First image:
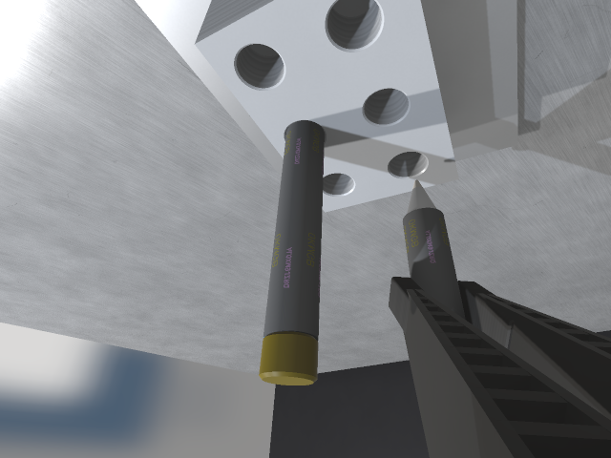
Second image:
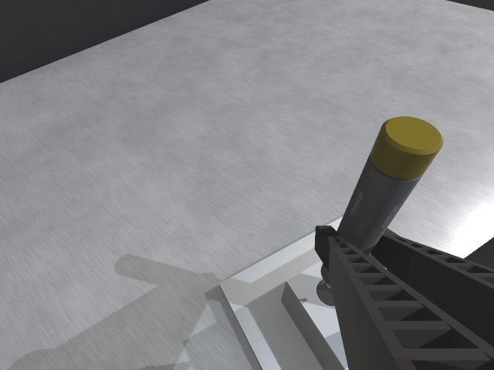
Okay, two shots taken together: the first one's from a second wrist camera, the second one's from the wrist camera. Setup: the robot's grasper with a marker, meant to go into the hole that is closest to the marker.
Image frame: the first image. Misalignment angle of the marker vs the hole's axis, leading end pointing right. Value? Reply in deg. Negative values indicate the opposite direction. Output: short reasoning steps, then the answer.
Leading end at (416, 181)
50 mm back along its center line: (433, 281)
If it were straight, that would be at (431, 280)
The difference has a component of 1.7 px right
At about 2.73 px/mm, that's 1.7 / 2.73 = 0.6 mm
Its rear end leans asin(0.6 / 50) = 1° that way, so its leading end points left
=> -1
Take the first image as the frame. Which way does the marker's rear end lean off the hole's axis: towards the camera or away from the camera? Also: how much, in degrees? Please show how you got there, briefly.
If it were straight, the marker would be seen about 51° from end-on
It's seen about 52° from end-on
Its rear end leans 52 - 51 = 1° away from the camera, so its leading end points towards the camera
=> away, 1°
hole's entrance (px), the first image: (407, 165)
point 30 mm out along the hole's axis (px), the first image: (415, 217)
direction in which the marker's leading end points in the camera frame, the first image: [0.03, -0.85, 0.52]
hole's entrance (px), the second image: (330, 291)
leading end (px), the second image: (328, 286)
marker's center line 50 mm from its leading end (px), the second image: (349, 249)
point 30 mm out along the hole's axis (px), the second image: (342, 273)
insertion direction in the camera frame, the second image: [0.00, 0.63, 0.78]
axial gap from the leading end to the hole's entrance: 9.3 mm
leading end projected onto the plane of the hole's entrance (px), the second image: (325, 291)
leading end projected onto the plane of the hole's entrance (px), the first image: (414, 166)
